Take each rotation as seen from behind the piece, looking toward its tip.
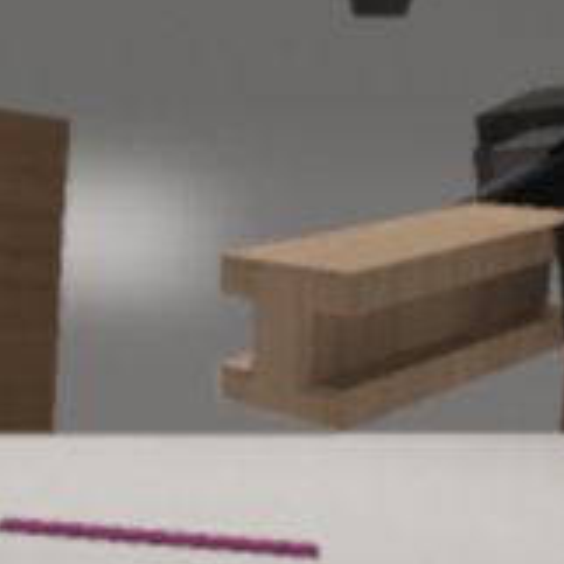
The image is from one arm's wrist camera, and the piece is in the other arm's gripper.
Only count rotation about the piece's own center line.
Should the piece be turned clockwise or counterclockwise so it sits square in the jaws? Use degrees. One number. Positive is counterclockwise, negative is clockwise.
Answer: -8
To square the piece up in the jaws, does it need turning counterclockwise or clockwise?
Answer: Clockwise
